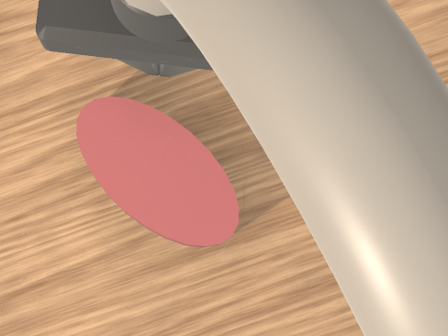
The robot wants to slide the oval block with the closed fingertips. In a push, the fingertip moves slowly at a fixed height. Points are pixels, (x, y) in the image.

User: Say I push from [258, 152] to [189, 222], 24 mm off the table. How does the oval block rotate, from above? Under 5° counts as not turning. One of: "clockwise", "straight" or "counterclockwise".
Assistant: clockwise
